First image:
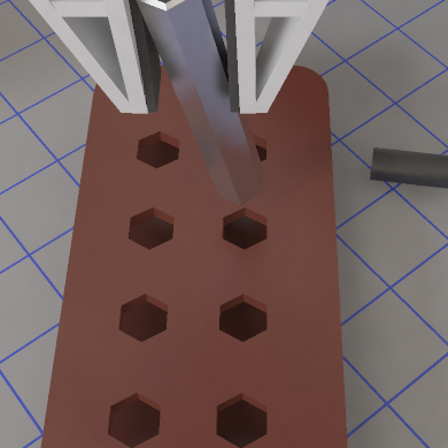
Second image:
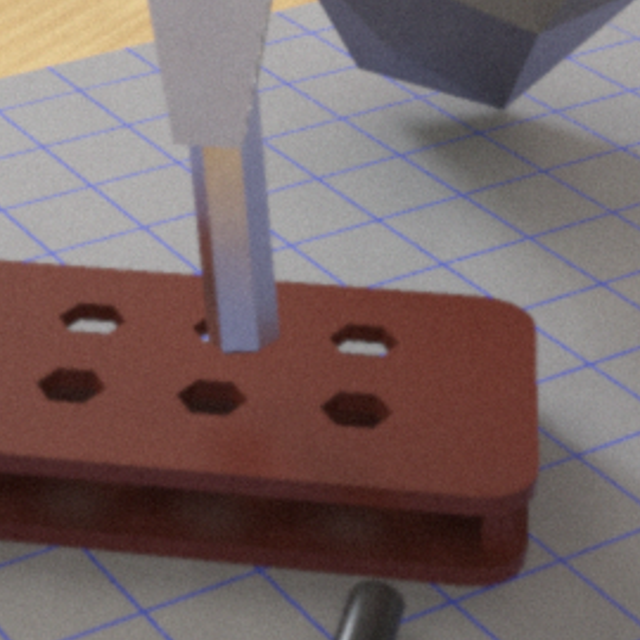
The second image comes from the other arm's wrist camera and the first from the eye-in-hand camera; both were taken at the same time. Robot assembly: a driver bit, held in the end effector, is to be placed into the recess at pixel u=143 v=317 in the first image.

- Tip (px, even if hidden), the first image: (241, 184)
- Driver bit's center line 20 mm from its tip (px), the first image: (215, 112)
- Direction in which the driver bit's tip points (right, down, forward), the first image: [0.15, 0.41, 0.90]
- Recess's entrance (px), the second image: (92, 318)
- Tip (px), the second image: (244, 342)
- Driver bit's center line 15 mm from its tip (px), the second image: (232, 212)
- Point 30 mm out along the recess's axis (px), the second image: (91, 84)
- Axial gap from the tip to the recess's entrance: 7.2 mm
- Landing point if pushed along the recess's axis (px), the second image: (241, 398)
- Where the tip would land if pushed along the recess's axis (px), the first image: (242, 211)
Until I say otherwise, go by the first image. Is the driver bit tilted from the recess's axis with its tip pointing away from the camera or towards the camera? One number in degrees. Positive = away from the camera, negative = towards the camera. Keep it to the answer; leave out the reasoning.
7
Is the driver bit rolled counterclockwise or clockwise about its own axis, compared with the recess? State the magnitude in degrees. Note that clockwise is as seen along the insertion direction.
0 degrees
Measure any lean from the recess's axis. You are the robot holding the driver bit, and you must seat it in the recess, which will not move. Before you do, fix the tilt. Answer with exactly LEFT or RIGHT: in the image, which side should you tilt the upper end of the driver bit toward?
RIGHT
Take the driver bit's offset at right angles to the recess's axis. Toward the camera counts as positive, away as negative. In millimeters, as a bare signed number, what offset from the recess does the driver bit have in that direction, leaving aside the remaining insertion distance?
-16.6
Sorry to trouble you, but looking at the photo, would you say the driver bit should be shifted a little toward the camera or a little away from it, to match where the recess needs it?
toward
